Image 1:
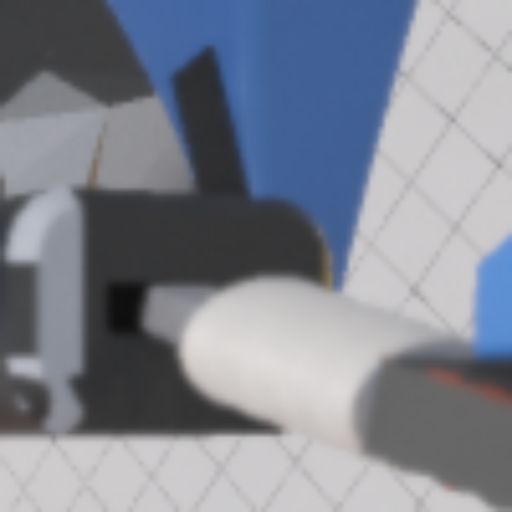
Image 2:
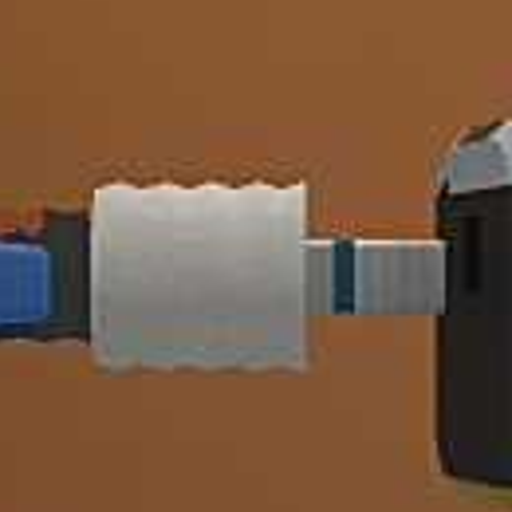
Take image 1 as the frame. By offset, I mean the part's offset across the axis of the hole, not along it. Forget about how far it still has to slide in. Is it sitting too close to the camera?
No

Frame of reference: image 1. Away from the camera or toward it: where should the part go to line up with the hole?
Toward it

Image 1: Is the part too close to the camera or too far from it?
Too far

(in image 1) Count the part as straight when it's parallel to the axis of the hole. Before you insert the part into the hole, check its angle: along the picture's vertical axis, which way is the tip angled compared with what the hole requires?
Up

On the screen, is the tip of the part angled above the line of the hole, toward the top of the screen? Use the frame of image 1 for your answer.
Yes

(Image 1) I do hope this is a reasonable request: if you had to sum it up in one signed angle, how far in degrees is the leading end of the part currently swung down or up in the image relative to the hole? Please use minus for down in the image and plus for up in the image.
+16.2°

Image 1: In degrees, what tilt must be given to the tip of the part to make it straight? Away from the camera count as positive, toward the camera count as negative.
-2.0°

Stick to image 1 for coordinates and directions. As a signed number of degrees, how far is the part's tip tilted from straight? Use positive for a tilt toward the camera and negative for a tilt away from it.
-2.0°

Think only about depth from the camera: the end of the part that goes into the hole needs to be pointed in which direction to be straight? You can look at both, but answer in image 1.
Toward the camera
